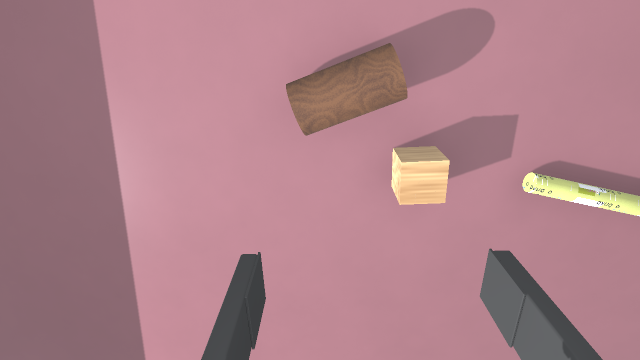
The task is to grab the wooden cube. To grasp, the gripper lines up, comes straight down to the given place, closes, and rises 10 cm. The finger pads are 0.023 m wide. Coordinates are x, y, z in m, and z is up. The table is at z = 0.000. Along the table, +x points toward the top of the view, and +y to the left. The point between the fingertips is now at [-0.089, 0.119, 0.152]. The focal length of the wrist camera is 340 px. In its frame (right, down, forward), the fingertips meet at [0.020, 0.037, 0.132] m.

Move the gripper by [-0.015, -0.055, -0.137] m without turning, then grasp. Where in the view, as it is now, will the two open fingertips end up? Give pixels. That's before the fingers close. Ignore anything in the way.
[364, 176] and [475, 174]

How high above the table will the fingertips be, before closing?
0.015 m

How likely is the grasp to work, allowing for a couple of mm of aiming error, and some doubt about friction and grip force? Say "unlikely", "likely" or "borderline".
likely
